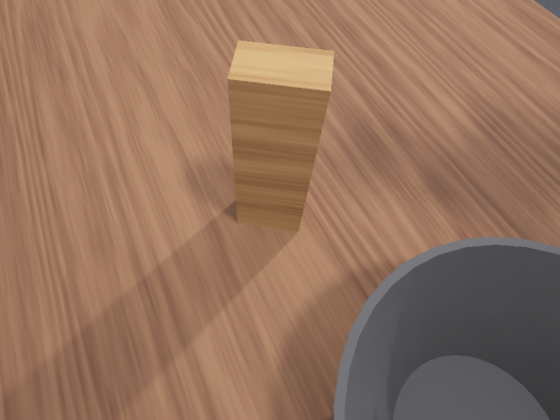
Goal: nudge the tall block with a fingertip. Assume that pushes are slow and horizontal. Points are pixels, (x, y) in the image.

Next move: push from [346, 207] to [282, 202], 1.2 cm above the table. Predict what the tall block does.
It slides along with almost no turn.
